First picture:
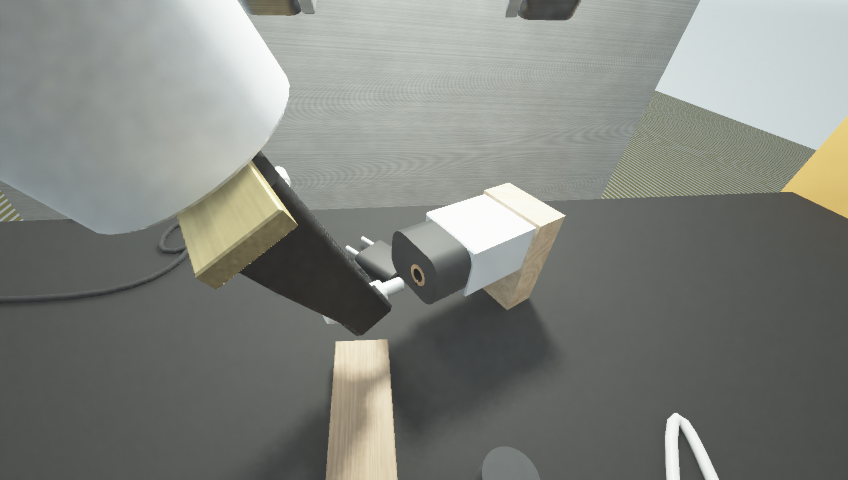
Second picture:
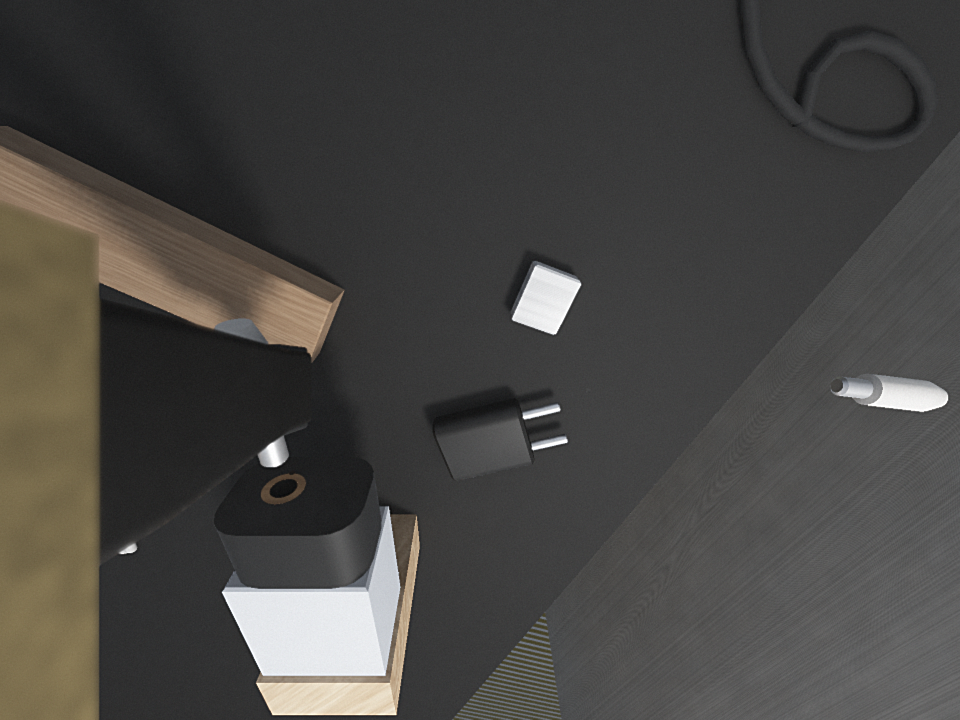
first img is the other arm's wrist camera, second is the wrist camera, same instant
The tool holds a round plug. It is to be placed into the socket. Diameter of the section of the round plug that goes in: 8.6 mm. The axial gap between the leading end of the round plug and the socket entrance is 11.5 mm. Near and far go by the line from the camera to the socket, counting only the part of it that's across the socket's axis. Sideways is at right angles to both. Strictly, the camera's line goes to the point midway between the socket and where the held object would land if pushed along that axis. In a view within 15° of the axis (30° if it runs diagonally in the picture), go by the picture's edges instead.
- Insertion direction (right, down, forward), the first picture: [0.82, -0.31, 0.49]
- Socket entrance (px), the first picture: [417, 275]
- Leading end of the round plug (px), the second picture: [275, 460]
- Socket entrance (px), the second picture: [283, 488]
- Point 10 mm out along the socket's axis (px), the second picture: [276, 465]
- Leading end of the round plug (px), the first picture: [402, 283]
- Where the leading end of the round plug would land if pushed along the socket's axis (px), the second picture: [283, 486]
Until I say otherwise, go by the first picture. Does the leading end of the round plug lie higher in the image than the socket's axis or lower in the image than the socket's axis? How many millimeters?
Lower, 0.7 mm
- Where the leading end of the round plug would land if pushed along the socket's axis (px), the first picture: [417, 276]
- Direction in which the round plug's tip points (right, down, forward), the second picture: [0.00, 0.88, 0.48]
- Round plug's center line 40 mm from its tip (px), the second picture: [241, 351]
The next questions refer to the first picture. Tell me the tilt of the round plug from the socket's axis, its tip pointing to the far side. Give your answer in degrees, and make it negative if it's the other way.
0
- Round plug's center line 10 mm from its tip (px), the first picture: [387, 289]
